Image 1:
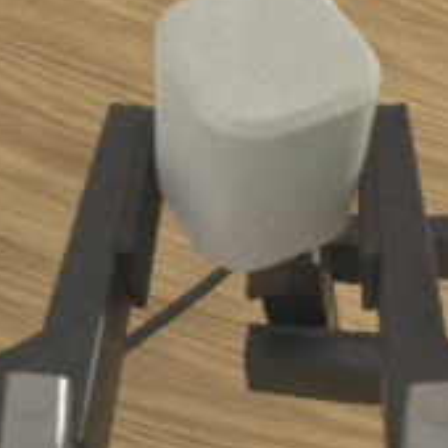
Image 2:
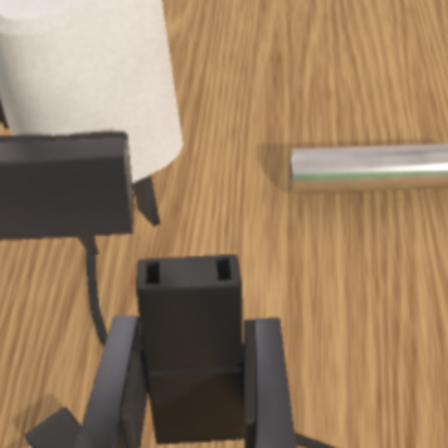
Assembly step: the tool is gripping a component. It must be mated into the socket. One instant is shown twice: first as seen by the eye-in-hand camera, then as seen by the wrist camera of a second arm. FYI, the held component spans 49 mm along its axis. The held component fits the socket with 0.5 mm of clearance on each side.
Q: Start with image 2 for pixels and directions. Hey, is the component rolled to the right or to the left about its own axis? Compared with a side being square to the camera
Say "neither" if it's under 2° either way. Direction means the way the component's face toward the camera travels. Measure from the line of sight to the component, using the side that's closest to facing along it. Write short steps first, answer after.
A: Across its tip, its midline runs from (84, 248) to (152, 216)
Square to the camera, that would run from (81, 241) to (157, 223)
So it's rolled about 18° to the right
Answer: Right
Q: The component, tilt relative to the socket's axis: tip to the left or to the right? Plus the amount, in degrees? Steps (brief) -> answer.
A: Tip at (119, 232)
30 mm back along its center line: (85, 91)
If it were straight, that would be at (104, 74)
The difference has a component of 17.6 px to the left
At about 6.17 px/mm, that's 17.6 / 6.17 = 2.9 mm
Its tail end leans asin(2.9 / 30) = 6° that way, so its tip points to the right
Answer: Right, 6°
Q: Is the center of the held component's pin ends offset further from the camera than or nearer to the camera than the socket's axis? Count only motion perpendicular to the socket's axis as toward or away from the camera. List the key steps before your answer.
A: Image 2: tip at (119, 232), socket at (188, 271)
Image 1: tip at (246, 261), socket at (285, 224)
Let g be the gap along the axis, d the offset away from image 2's camera, and s the offset to the right in image 2
s ≈ -11.7 mm
In image 2 it looks 7.6 mm out along the axis: 0.83 g + 0.55 d + 0.03 s = 7.6
In image 1 it looks -7.1 mm across the axis (right is positive): -0.99 d + 0.11 s = -7.1
Solving: g = 5.7 mm, d = 5.9 mm
Answer: Further
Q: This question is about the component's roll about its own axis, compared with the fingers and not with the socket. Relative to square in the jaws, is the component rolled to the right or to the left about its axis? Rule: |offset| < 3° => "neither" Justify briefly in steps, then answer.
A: Across its tip, its midline runs from (84, 248) to (152, 216)
Square in the fingers, that would run from (81, 236) to (157, 228)
So it's rolled about 30° to the right
Answer: Right
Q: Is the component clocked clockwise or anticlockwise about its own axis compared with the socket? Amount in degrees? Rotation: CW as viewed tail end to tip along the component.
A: Anticlockwise, 29°
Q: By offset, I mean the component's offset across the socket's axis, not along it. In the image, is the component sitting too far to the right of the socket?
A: No
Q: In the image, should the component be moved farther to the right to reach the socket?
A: Yes
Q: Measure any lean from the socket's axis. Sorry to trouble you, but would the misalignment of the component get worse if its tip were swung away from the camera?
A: Yes
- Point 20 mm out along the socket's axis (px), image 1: (267, 142)
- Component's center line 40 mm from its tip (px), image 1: (262, 92)
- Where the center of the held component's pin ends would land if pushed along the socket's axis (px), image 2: (122, 258)
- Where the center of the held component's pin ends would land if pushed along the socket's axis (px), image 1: (252, 282)
